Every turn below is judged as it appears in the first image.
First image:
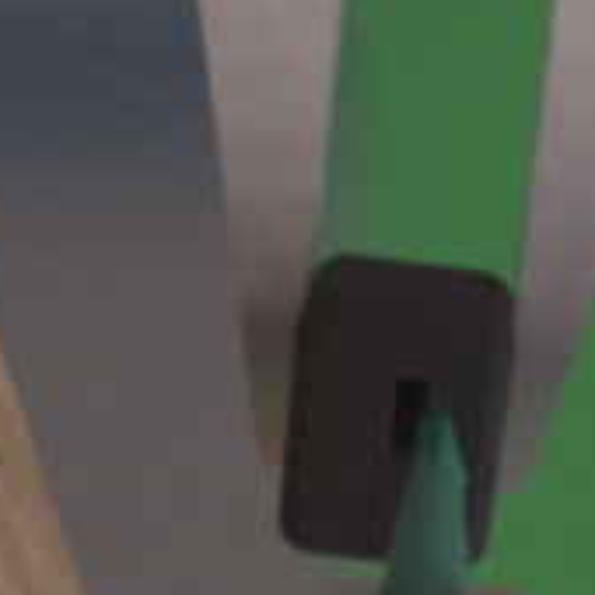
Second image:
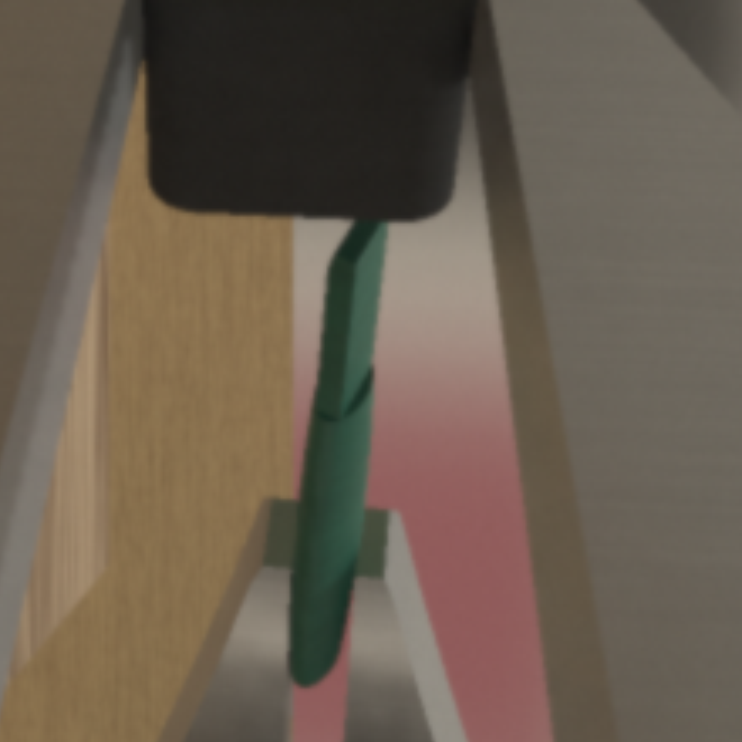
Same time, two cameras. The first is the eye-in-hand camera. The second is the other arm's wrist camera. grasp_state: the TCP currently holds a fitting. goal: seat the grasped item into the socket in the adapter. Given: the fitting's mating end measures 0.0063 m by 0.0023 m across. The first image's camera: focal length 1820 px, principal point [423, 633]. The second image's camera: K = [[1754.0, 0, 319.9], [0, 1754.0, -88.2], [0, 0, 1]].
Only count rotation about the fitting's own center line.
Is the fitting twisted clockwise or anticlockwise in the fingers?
anticlockwise
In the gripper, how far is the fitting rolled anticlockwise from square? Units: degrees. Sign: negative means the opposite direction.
20
